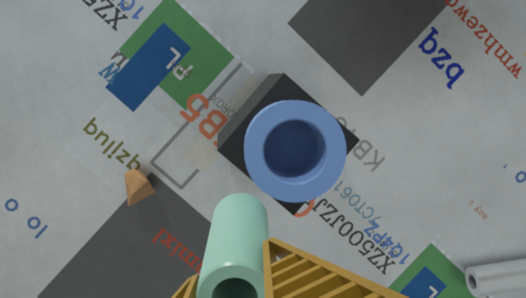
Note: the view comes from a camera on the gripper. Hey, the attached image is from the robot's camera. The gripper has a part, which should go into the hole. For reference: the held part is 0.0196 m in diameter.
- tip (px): (240, 219)
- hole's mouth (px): (295, 151)
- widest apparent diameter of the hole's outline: 63 px
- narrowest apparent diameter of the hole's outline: 62 px
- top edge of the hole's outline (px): (295, 120)
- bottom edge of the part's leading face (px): (240, 244)
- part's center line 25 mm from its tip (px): (238, 249)

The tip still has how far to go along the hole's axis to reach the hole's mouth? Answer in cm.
Hard to tell from nearly end-on: about 0.00 to 1.30 cm. A look from the side would help.
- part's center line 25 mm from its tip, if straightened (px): (239, 238)
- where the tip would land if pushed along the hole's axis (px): (240, 218)

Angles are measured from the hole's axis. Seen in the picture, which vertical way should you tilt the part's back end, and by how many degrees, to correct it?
Up, 7.8°

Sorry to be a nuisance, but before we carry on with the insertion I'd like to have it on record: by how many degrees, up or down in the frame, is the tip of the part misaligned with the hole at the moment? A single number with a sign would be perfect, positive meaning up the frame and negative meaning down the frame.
+7.8°

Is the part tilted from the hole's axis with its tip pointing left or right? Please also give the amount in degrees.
1.0° right

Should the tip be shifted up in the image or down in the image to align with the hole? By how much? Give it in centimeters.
2.39 cm up

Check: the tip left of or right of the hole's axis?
left

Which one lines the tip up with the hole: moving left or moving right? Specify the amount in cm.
1.98 cm right
